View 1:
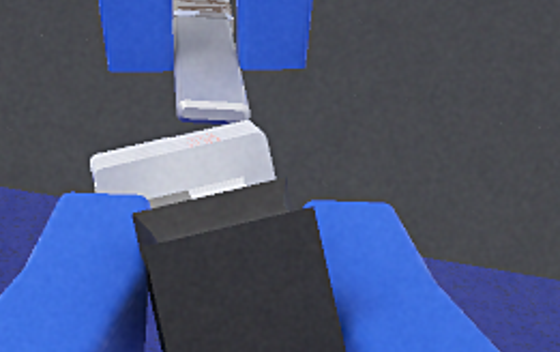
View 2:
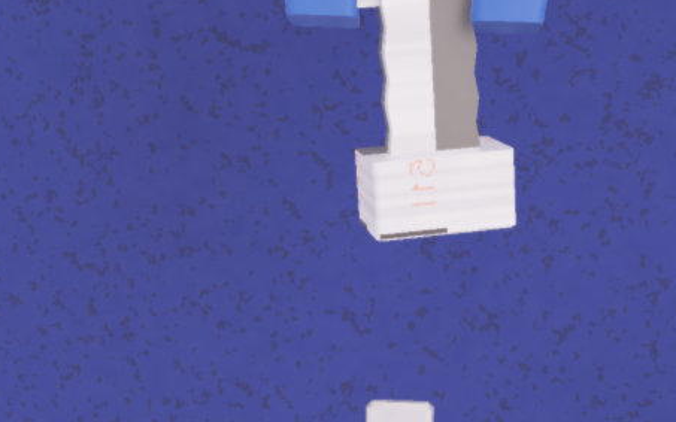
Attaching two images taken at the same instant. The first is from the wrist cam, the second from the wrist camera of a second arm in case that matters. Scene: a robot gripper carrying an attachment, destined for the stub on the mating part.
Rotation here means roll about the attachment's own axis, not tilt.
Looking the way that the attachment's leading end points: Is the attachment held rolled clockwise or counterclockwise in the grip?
Counterclockwise
